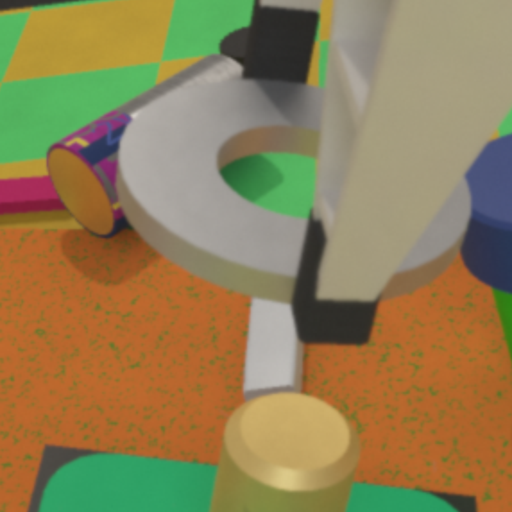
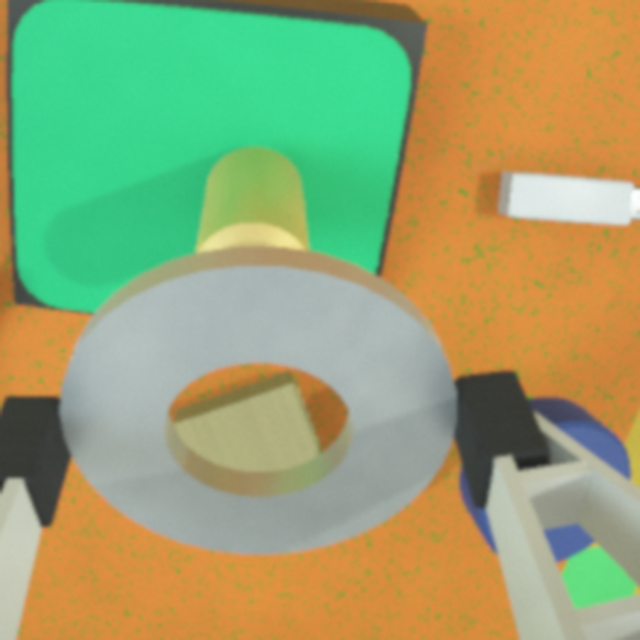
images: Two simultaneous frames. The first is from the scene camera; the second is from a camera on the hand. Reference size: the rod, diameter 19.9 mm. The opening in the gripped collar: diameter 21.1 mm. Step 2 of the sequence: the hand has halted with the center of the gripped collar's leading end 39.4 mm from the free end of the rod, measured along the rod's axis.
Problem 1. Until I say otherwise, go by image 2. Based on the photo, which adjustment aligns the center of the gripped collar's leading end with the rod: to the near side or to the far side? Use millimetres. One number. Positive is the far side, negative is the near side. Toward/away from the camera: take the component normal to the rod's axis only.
+6.5

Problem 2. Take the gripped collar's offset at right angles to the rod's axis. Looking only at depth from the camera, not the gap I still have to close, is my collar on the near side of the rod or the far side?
It's on the near side.

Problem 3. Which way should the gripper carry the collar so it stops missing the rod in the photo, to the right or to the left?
It should carry it to the left.
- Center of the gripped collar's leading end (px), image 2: (258, 410)
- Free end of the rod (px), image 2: (252, 281)
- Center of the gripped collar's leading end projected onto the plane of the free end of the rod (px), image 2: (259, 247)
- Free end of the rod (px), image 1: (295, 430)
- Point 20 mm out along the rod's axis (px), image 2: (250, 354)
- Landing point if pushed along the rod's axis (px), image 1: (249, 421)
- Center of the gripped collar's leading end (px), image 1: (294, 197)
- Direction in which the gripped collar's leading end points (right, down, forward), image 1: [-0.23, 0.81, 0.54]
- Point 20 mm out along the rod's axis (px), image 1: (319, 323)
